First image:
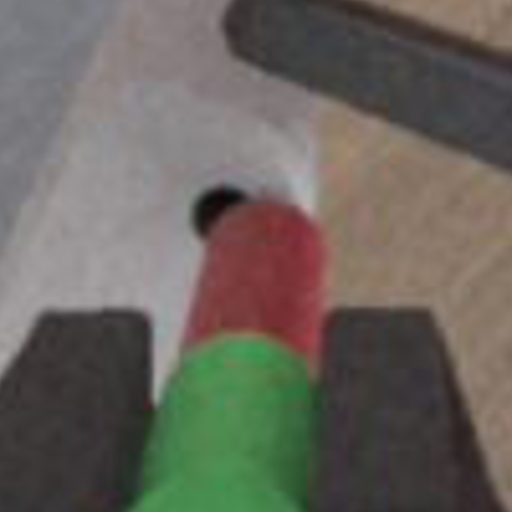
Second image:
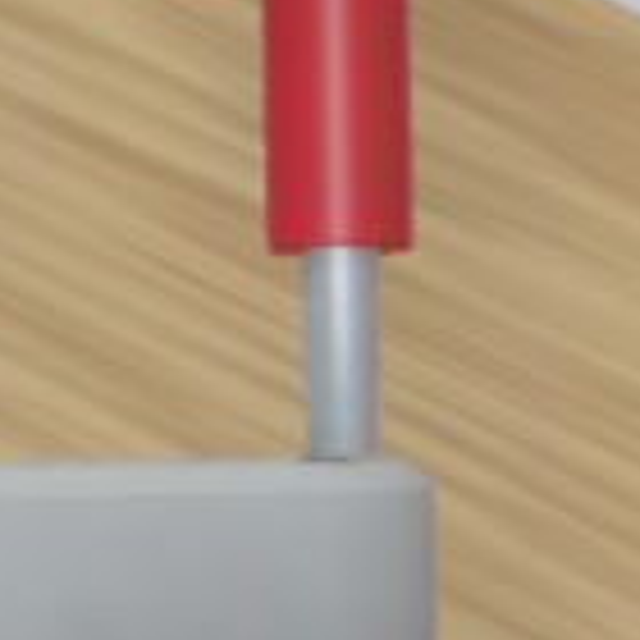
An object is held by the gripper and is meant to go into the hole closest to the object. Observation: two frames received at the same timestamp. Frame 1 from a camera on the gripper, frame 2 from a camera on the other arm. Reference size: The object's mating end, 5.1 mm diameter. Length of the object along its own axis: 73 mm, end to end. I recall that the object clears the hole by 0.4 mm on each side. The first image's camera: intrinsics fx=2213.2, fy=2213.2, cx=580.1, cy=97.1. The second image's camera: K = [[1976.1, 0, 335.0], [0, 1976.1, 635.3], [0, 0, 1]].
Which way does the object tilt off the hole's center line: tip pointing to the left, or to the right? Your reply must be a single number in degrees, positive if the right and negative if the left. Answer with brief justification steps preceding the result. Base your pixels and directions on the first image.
Tip at (273, 213)
50 mm back along its center line: (240, 411)
If it were straight, that would be at (259, 415)
The difference has a component of 19.3 px to the left
At about 15.53 px/mm, that's 19.3 / 15.53 = 1.2 mm
Its rear end leans asin(1.2 / 50) = 1° that way, so its tip points to the right
So: 1
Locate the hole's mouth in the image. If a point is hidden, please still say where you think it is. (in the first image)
(223, 217)
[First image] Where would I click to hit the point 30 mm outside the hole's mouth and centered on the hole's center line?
(207, 324)
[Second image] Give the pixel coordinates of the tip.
(344, 455)
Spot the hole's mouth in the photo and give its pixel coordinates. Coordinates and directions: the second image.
(308, 461)
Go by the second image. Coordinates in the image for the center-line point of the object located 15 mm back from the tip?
(340, 227)
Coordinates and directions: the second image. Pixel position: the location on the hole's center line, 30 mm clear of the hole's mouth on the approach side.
(302, 11)
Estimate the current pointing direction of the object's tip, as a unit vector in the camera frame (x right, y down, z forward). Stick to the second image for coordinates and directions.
[0.02, 1.00, 0.09]
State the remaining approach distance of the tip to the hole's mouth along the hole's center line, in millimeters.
0.5 mm
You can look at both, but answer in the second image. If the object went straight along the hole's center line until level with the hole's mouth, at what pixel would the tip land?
(344, 462)
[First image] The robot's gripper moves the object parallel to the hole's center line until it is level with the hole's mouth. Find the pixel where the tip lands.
(273, 211)
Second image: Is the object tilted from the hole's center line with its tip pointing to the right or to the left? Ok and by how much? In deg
0°
